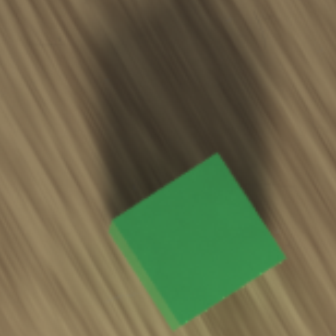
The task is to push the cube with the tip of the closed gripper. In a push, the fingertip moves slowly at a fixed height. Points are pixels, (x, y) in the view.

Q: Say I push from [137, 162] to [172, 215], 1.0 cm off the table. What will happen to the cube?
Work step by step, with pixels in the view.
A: In the view, it goes mostly down.
The center of mass is at [194, 244]. Projected to the push's height, it's at [191, 247].
The push's line passes through the center of mass.
Pushing down, through the center of mass, slides it with almost no turn.
Answer: It slides along with almost no turn.
